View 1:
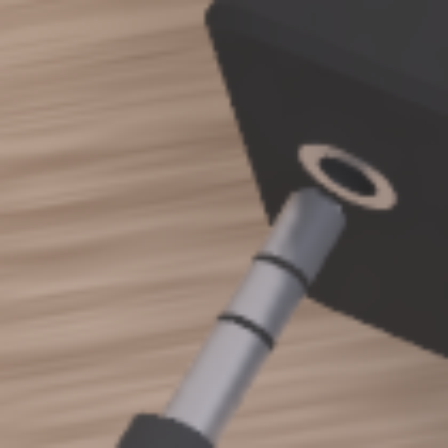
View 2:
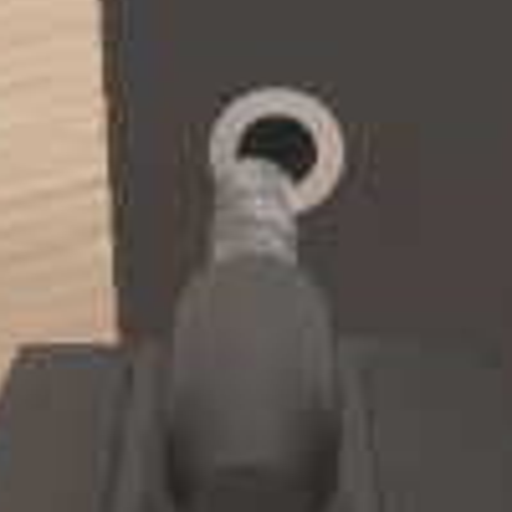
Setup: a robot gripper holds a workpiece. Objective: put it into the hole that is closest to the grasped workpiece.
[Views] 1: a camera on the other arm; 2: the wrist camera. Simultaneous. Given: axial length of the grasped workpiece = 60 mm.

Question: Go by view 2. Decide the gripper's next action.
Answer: Tilt the workpiece's tail end 4.1° farther from the camera, pivoting on its tip. Move the workpiece 2 mm right and 3 mm closer to the camera. Then guide it straight in.
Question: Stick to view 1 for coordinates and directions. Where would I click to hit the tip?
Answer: (322, 203)
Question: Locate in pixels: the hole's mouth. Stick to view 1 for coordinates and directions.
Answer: (347, 176)
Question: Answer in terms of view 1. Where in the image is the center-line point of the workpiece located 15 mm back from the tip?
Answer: (253, 319)
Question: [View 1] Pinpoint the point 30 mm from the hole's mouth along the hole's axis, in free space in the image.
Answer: (203, 422)
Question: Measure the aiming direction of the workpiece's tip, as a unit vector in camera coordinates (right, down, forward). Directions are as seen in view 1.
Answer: [0.39, -0.79, 0.48]
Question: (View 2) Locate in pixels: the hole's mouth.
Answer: (276, 152)
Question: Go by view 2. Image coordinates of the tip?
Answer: (254, 192)
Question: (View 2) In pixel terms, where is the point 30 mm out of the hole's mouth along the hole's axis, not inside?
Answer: (268, 302)
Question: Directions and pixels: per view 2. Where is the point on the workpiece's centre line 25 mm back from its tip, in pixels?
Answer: (253, 298)
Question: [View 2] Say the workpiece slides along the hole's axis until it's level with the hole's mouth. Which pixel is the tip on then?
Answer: (255, 180)
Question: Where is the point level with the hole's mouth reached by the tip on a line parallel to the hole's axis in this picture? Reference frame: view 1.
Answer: (334, 181)
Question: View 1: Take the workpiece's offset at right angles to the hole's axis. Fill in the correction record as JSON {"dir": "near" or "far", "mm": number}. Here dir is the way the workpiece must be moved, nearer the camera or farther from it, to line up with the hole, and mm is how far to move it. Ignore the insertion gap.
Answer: {"dir": "near", "mm": 3}
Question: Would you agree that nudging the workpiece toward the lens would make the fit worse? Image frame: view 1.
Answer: No
